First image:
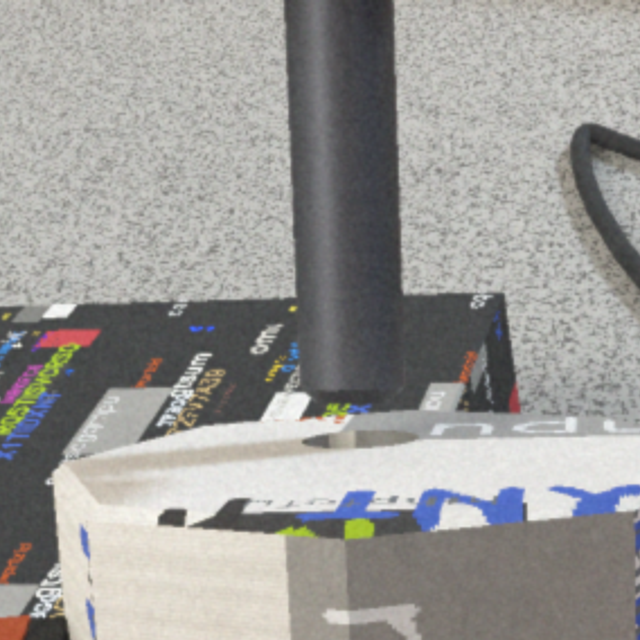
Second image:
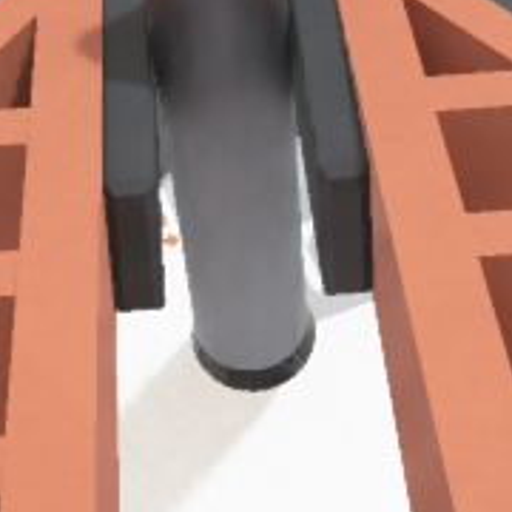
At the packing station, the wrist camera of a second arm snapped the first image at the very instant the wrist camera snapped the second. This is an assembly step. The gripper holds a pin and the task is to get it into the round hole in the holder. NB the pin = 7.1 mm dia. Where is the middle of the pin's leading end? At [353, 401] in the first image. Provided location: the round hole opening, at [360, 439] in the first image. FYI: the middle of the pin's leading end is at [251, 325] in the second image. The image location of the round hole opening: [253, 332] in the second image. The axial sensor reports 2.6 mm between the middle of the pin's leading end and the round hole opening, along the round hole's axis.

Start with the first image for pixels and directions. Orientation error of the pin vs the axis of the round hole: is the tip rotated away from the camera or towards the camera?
towards
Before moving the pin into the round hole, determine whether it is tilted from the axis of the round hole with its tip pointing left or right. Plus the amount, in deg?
left, 1 deg
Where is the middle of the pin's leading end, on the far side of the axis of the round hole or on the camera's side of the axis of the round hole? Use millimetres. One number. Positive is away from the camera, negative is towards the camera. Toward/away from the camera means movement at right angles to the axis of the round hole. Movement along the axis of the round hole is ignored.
0
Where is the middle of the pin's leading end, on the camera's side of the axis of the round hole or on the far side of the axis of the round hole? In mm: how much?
0 mm
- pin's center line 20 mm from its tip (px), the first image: [342, 94]
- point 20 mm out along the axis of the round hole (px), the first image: [346, 135]
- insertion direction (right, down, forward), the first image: [0.03, 0.97, 0.23]
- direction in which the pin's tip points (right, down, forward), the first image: [0.02, 0.99, 0.17]
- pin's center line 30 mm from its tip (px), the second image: [223, 65]
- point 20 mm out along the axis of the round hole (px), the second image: [244, 193]
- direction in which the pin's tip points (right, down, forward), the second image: [0.02, 0.58, 0.82]
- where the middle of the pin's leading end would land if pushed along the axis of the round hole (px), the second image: [252, 341]
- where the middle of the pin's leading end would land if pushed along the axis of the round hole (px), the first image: [355, 440]
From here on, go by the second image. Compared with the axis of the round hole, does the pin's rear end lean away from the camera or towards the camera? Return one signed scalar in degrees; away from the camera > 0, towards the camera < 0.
3
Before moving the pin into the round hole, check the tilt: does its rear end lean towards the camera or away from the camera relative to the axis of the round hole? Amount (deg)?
away, 3 deg
